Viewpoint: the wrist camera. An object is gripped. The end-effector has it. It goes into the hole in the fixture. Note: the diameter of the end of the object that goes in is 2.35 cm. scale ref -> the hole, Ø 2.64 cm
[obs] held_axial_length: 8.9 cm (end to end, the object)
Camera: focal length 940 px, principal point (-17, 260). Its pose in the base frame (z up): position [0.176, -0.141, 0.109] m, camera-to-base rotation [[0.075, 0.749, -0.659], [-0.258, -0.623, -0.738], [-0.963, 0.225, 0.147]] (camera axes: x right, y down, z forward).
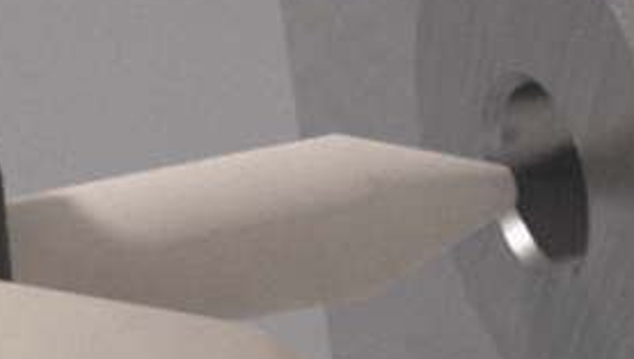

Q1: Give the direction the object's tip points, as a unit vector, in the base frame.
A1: [0.02, -0.04, -1.00]

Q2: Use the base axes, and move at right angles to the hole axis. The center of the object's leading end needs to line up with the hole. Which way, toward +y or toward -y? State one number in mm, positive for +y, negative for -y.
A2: -1

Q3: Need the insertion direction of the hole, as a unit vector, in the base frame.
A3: [0.00, 0.00, -1.00]

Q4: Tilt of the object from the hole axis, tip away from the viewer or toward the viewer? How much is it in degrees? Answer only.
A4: 1° away

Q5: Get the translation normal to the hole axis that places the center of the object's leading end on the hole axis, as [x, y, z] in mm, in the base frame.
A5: [-1.3, -1.0, 0.0]

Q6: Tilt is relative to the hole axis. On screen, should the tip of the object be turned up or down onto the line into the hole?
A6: up

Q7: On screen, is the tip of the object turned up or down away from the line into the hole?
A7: down

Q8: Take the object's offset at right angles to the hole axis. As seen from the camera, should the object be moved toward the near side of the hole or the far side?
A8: far

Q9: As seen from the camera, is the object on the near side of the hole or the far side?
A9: near
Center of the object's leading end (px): (506, 186)
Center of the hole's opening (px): (530, 178)
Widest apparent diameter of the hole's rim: 190 px
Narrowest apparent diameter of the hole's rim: 83 px
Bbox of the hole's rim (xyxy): [487, 85, 581, 271]
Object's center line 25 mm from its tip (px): (321, 221)
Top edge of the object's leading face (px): (501, 166)
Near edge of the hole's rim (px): (574, 168)
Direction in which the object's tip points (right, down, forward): [0.97, -0.19, -0.13]
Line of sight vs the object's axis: 68°
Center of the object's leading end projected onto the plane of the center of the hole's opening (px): (535, 180)
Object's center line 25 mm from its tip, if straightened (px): (321, 228)
